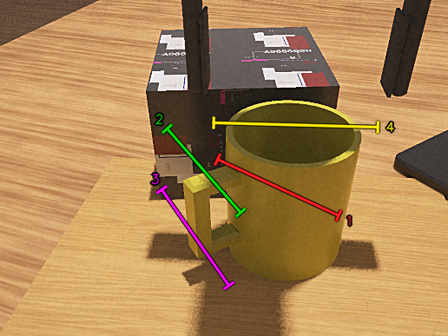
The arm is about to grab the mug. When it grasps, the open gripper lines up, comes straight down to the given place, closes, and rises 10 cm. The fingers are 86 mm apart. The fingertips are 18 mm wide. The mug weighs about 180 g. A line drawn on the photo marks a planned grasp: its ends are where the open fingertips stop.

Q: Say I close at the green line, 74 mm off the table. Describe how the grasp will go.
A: The fingers miss it, and close on air.
